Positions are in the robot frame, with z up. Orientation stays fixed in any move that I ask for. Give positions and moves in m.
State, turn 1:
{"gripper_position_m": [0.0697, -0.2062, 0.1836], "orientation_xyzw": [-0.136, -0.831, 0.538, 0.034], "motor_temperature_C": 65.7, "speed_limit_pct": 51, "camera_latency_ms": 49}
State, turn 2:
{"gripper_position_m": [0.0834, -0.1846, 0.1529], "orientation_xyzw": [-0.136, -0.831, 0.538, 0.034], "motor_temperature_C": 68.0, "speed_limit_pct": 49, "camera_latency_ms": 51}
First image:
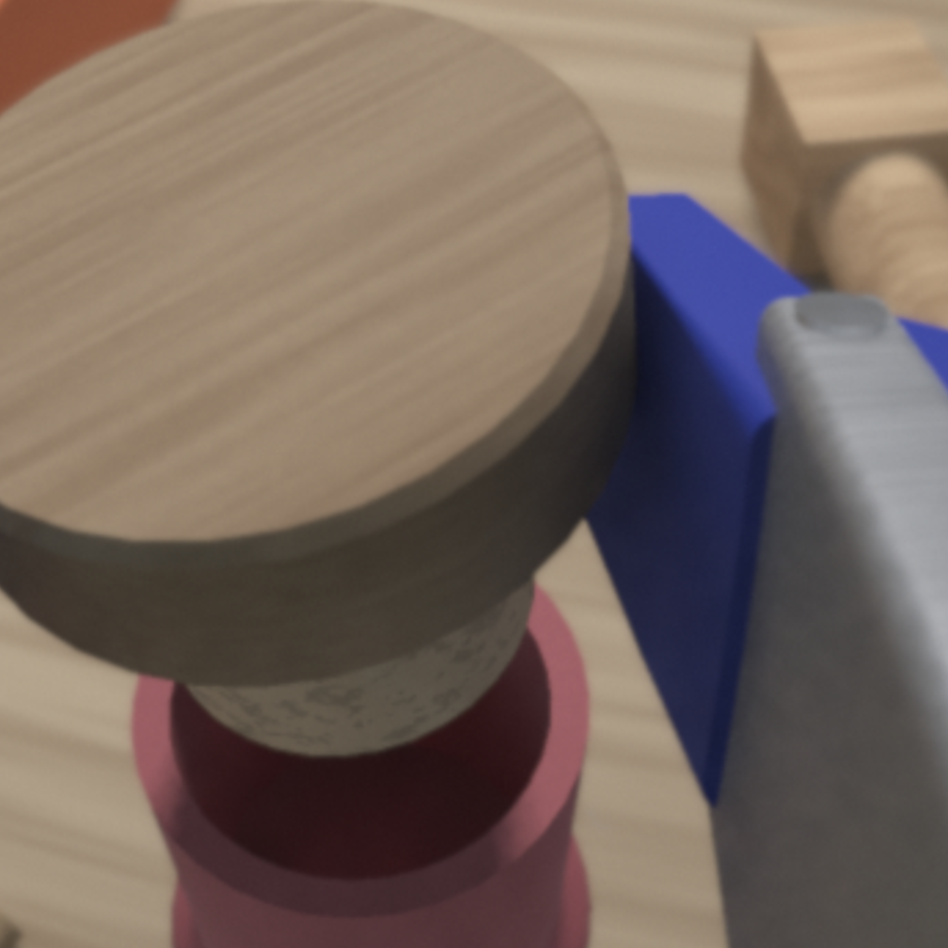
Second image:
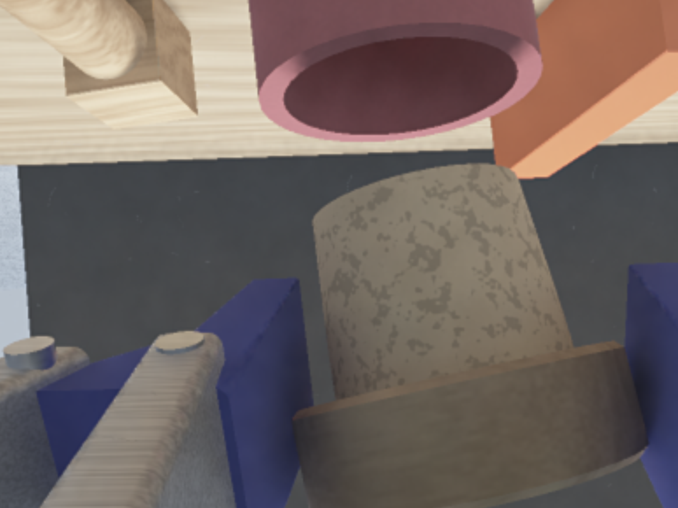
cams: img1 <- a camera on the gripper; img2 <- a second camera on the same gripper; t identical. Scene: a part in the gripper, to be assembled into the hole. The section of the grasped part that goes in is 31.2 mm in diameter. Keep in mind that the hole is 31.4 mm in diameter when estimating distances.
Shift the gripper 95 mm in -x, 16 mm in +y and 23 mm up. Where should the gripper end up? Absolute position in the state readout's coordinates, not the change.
[-0.0116, -0.1686, 0.1759]

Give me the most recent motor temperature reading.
68.0 C

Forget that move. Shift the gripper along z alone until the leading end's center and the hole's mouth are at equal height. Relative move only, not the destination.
[0.0000, 0.0000, -0.0148]

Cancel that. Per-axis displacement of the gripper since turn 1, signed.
[0.0137, 0.0216, -0.0307]
